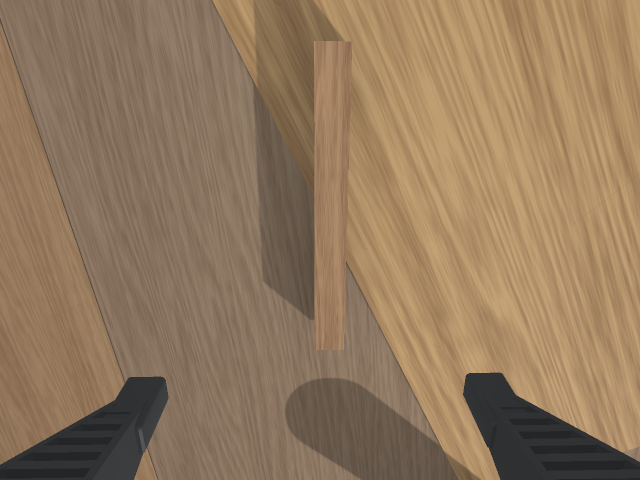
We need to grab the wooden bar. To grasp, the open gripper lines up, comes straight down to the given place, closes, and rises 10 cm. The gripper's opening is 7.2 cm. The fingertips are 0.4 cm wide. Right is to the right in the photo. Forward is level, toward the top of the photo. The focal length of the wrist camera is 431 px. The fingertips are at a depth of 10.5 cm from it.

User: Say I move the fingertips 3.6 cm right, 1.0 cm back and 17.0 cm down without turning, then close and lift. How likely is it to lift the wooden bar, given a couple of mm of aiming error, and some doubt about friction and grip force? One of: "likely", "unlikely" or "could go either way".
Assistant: could go either way
